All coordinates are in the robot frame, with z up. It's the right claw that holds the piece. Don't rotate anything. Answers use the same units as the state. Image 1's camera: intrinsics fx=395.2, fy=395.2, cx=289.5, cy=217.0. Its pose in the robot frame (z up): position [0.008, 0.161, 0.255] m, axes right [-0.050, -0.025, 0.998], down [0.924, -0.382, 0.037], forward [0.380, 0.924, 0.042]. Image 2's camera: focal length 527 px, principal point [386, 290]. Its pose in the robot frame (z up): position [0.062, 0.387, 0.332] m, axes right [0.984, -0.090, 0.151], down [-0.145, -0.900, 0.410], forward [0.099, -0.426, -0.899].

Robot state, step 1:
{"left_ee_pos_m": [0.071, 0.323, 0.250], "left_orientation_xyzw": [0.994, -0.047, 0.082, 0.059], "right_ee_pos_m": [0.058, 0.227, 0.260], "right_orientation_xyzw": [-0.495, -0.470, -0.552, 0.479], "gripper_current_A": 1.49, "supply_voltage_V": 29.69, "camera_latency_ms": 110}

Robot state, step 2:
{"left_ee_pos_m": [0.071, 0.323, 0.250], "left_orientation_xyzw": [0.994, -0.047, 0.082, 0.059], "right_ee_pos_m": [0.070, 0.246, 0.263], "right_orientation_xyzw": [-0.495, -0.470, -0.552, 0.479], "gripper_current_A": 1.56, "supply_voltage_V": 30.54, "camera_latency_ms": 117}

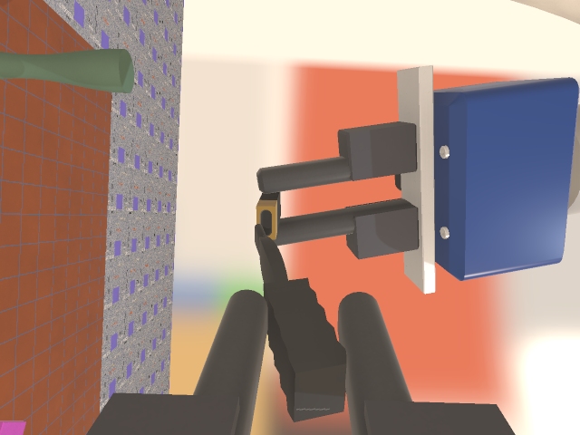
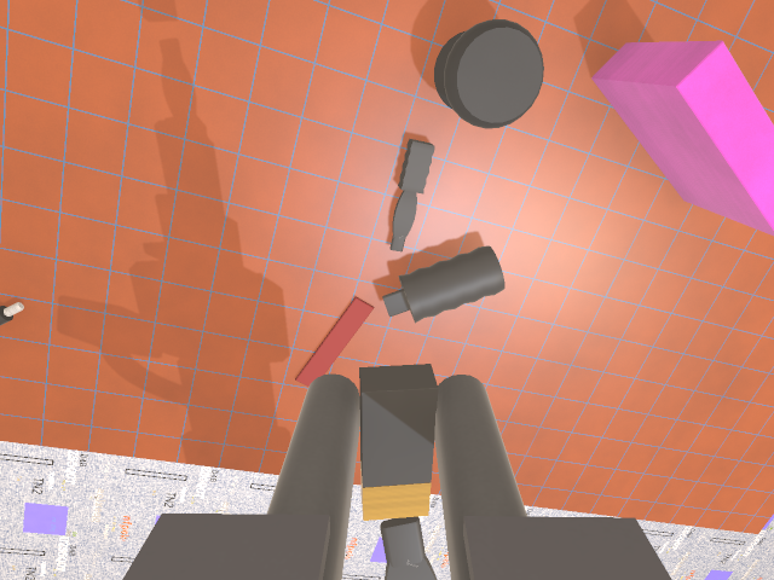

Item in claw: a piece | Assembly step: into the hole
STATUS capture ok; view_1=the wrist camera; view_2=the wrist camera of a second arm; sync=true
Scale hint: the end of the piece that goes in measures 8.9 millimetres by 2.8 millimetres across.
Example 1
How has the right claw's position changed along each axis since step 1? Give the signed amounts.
[0.012, 0.019, 0.003]

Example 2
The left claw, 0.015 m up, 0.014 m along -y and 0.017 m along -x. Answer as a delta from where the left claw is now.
[-0.017, -0.014, 0.015]

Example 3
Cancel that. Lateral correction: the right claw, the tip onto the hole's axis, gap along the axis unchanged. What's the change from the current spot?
[-0.002, 0.000, 0.002]
